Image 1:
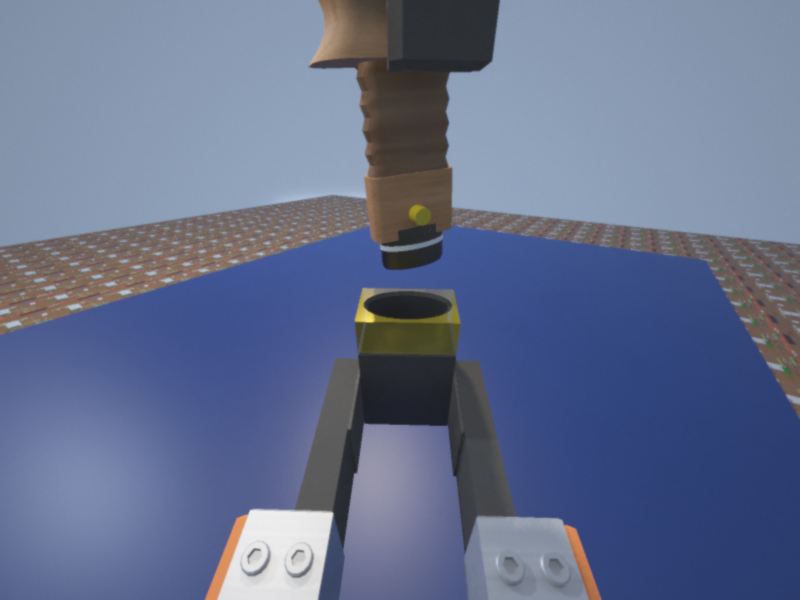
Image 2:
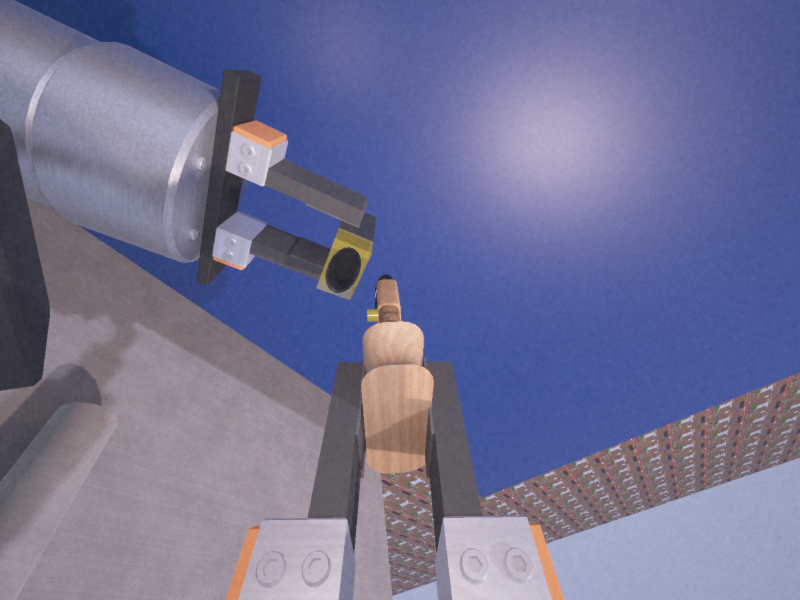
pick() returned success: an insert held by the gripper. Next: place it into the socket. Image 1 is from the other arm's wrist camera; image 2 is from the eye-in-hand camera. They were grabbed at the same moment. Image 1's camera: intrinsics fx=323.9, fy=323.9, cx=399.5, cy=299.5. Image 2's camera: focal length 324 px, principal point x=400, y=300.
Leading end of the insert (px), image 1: x=413, y=261
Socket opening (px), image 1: x=407, y=304
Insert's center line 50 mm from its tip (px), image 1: x=404, y=85
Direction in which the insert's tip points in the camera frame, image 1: [0.06, 0.86, 0.51]
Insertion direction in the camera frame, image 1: [0.00, 0.83, 0.55]
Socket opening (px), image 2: x=343, y=271
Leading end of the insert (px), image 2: x=386, y=293
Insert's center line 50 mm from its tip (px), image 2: x=392, y=368
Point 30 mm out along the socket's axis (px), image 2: x=332, y=309
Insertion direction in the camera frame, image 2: [-0.01, -0.57, 0.82]
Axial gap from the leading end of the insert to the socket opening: 2.5 mm
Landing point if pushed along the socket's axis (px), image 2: x=386, y=290
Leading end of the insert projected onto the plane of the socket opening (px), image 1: x=413, y=267
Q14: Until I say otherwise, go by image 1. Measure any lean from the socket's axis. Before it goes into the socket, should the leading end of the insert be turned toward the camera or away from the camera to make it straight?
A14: away
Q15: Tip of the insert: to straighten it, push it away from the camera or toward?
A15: Away
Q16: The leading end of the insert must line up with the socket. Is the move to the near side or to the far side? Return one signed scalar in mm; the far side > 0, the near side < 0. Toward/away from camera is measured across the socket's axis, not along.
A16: -22.4
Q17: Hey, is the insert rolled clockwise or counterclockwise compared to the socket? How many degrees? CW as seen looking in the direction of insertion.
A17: Counterclockwise, 24°
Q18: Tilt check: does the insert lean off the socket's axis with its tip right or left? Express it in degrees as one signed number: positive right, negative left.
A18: 4
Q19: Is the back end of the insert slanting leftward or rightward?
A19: It slants leftward.
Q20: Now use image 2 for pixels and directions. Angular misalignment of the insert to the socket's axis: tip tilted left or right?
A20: Left
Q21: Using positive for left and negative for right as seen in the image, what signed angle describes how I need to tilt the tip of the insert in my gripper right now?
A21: -3°
